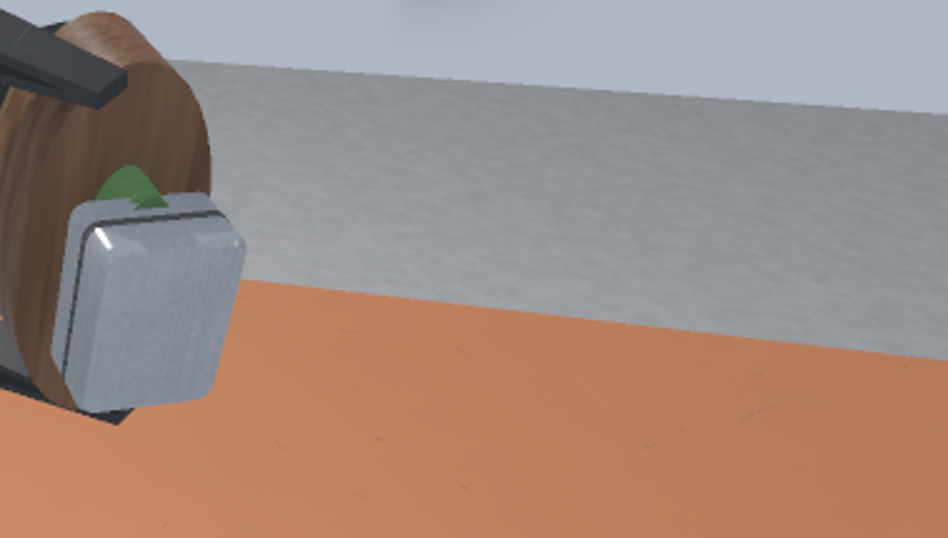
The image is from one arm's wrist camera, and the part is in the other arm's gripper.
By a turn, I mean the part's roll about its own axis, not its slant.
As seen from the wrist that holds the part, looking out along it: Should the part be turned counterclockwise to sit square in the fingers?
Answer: no

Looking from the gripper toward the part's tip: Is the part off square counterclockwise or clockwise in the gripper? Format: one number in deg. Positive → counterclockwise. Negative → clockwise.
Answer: 12

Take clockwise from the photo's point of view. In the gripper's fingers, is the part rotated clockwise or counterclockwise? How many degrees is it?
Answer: clockwise, 12 degrees
